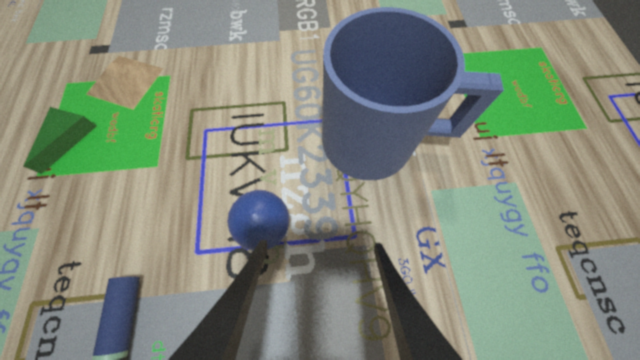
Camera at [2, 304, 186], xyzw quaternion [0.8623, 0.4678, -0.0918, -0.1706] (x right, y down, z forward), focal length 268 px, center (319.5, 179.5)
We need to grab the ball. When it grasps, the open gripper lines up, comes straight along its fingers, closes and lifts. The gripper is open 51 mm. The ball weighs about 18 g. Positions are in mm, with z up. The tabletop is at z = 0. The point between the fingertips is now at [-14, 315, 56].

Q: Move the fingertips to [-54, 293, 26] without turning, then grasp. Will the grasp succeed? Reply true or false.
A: true

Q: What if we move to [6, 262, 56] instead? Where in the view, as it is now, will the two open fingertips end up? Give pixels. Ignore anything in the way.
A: [178, 356] and [301, 359]
